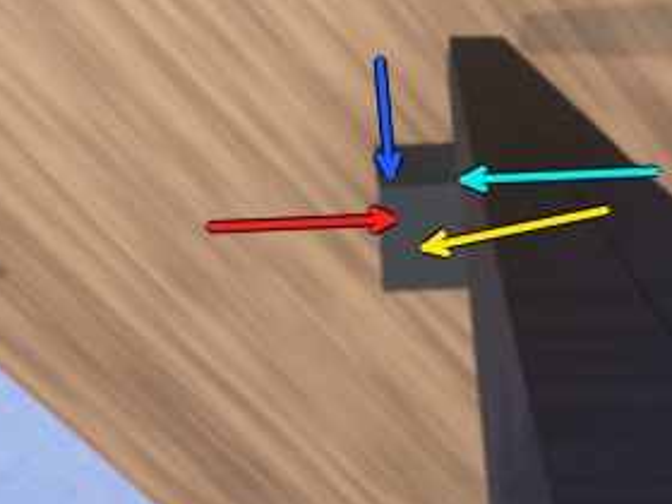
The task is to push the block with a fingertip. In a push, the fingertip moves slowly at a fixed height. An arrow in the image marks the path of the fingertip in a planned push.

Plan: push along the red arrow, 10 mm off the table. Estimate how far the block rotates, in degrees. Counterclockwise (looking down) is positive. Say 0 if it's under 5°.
0
